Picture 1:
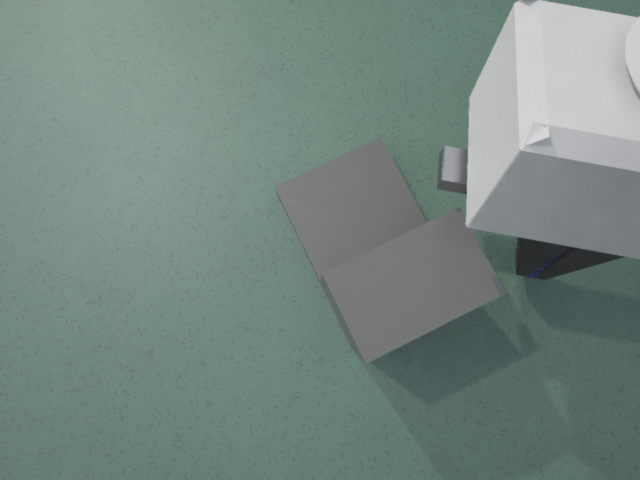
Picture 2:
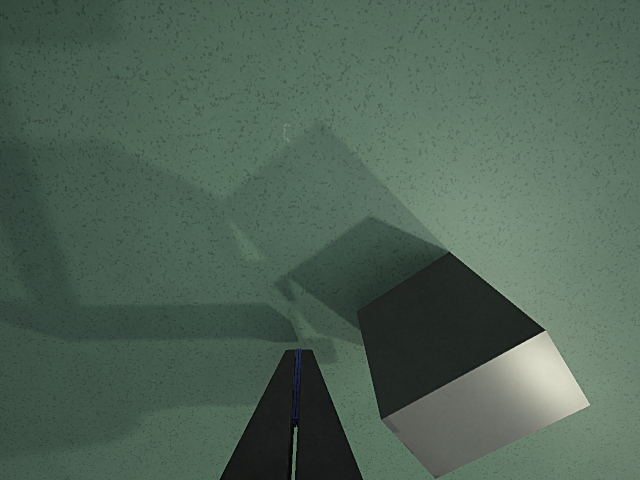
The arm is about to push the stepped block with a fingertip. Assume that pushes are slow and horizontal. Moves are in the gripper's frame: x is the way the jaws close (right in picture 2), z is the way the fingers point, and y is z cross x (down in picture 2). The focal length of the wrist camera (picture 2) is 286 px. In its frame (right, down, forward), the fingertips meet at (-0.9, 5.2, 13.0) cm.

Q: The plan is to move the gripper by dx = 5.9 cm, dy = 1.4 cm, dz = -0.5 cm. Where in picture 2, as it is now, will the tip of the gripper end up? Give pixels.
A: (426, 377)

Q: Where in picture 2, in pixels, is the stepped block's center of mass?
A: (450, 353)

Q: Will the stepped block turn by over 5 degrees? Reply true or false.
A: true
